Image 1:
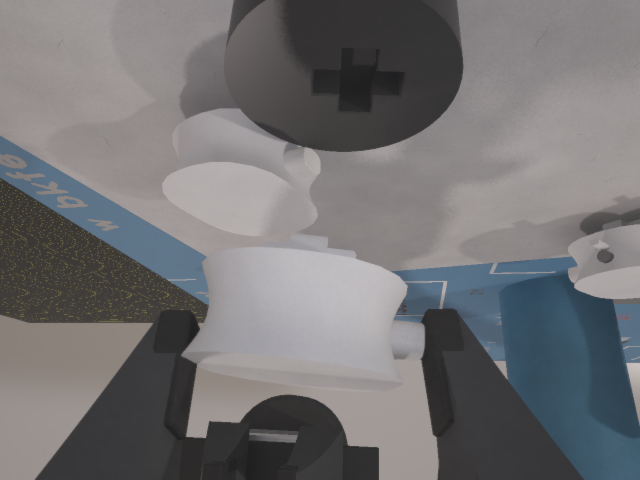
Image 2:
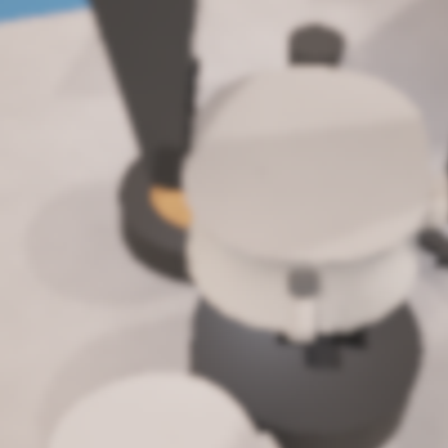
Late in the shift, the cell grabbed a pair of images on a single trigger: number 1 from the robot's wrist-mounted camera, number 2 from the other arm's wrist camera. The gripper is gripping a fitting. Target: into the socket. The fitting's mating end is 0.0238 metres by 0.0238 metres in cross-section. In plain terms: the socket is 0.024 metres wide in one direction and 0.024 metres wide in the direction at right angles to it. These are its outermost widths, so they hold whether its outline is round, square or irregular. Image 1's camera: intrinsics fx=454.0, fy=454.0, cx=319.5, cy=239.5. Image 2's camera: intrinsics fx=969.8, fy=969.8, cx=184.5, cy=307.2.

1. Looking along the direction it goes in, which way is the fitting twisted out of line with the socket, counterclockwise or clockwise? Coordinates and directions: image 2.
It's twisted 2° clockwise out of line.

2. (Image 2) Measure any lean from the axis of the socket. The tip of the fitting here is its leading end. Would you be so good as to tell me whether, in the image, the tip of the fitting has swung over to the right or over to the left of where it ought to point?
It has swung 4° over to the right.

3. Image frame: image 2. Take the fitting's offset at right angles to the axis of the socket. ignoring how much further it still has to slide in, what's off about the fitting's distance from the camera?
it's too close

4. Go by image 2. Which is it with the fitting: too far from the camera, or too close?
Too close to the camera, 16.0 mm.

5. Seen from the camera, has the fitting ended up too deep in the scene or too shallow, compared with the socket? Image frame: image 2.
Too shallow

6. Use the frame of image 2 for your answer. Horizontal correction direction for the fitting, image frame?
right
